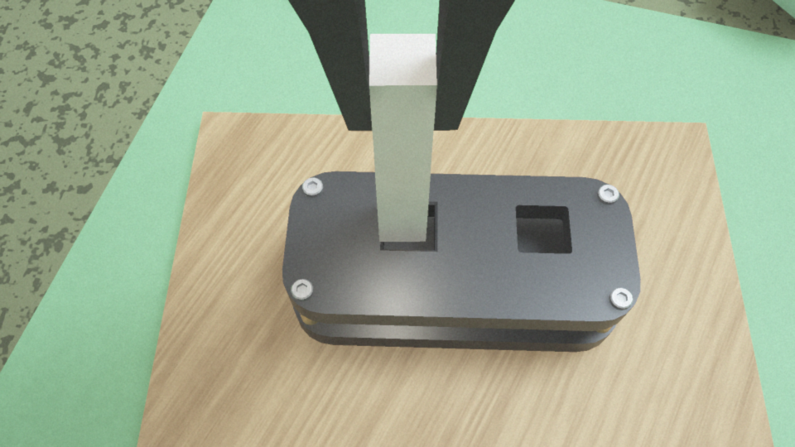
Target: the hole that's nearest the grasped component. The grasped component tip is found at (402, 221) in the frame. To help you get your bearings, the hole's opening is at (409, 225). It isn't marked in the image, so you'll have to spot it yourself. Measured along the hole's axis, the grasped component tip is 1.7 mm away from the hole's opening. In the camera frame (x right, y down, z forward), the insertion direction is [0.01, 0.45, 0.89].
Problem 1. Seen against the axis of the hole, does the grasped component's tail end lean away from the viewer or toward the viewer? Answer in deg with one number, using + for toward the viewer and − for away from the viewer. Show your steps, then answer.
Bottom at (402, 221)
50 mm back along its center line: (402, 93)
If it were straight, that would be at (402, 93)
The difference has a component of 0.0 px away from the viewer
At about 4.39 px/mm, that's 0.0 / 4.39 = 0.0 mm
Its tail end leans asin(0.0 / 50) = 0° that way
Answer: 0
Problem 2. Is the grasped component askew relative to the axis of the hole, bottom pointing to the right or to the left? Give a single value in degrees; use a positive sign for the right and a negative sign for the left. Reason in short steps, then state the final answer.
Bottom at (402, 221)
50 mm back along its center line: (402, 93)
If it were straight, that would be at (402, 93)
The difference has a component of 0.0 px to the left
At about 5.49 px/mm, that's 0.0 / 5.49 = 0.0 mm
Its tail end leans asin(0.0 / 50) = 0° that way
Answer: 0
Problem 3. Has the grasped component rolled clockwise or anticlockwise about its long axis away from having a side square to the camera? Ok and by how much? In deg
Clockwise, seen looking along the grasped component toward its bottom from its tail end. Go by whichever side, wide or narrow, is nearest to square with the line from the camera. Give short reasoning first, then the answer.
Across its bottom, its midline runs from (379, 221) to (425, 221)
Square to the camera, that would run from (379, 221) to (425, 221)
So it's rolled about 0°
Answer: 0°
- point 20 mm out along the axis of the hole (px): (410, 184)
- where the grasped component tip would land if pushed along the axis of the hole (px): (402, 224)
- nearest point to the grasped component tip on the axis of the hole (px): (409, 222)
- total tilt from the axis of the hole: 0°
